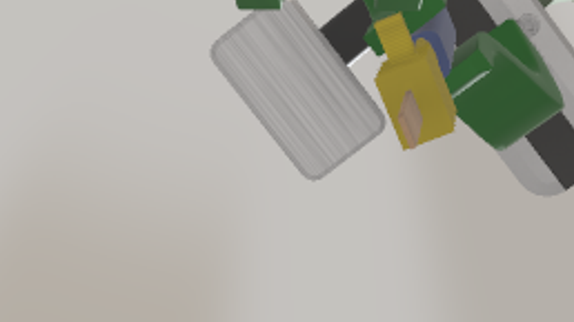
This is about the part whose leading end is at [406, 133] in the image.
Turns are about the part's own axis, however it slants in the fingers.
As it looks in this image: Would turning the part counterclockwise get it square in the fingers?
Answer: Yes
